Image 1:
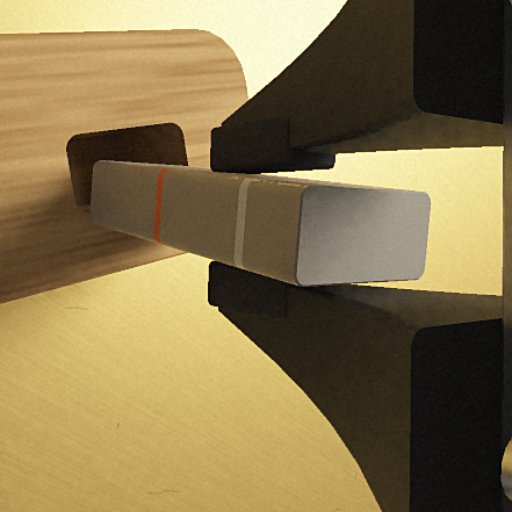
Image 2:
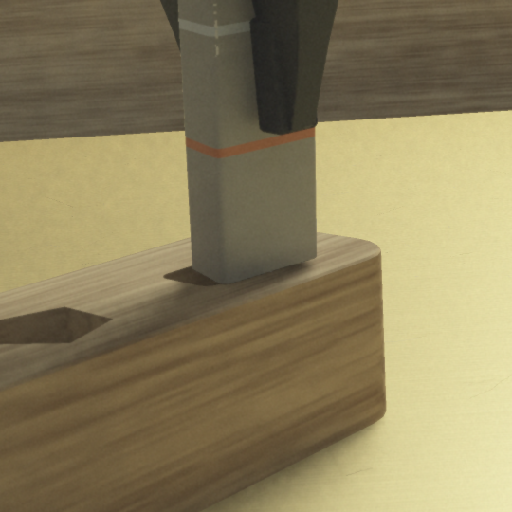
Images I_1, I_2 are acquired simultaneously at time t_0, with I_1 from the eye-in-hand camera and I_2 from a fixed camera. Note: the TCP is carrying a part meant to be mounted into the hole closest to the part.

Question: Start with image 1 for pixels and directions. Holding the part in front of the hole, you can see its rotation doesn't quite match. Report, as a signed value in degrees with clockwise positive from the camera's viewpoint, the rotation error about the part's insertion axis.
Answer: +12 degrees
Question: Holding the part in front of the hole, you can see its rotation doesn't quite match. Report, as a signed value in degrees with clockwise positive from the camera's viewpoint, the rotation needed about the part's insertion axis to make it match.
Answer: -12 degrees
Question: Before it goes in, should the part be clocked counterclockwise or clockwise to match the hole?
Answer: counterclockwise
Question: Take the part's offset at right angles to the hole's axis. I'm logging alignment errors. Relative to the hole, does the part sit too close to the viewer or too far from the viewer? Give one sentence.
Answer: It sits too far from the viewer.
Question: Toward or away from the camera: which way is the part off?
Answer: Away from the camera
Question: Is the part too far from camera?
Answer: Yes
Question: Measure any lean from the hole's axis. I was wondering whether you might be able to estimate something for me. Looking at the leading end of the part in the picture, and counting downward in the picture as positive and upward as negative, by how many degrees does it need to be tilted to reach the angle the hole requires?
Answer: +6°
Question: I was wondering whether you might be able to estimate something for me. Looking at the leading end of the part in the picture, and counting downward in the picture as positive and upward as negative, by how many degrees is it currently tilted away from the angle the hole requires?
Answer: -6°
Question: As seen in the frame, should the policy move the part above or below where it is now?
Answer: Above
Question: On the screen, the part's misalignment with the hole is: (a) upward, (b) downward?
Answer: (b) downward
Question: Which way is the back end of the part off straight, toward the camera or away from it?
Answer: Toward the camera, by 4°.
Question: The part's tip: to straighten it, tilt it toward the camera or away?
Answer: Toward, by 4°.
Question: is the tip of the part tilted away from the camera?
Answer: yes
